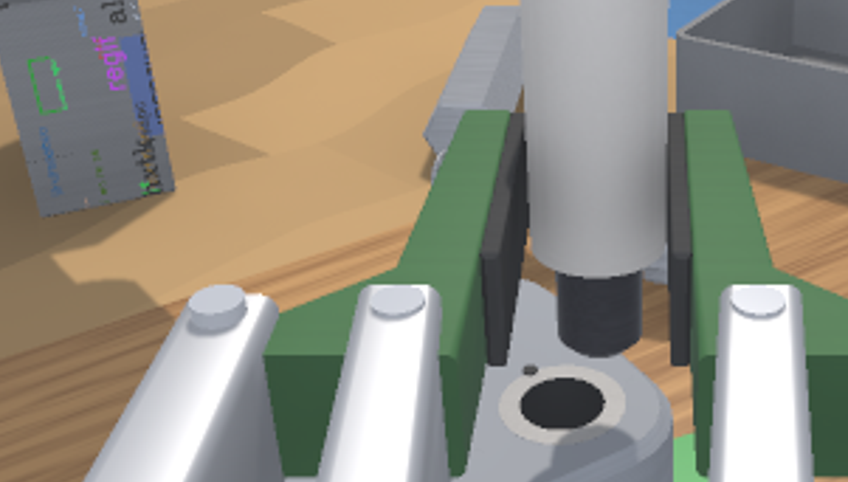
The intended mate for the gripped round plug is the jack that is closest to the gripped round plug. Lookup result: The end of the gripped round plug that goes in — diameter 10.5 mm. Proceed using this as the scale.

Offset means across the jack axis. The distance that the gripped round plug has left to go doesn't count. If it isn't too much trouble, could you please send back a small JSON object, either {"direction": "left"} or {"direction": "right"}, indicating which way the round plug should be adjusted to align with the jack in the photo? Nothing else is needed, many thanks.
{"direction": "left"}
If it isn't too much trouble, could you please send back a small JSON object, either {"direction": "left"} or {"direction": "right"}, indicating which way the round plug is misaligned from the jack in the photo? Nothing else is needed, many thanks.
{"direction": "right"}
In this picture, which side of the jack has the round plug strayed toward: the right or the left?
It has strayed toward the right.
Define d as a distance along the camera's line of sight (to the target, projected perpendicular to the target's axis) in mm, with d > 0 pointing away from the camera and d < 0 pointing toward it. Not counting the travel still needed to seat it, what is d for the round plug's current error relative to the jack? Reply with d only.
-1.4
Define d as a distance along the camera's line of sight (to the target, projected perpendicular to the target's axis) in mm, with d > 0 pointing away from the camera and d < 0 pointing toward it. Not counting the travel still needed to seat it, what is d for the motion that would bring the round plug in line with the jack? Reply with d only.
1.4
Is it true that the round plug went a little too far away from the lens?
No
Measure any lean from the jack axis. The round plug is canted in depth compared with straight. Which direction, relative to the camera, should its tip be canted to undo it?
Away from the camera
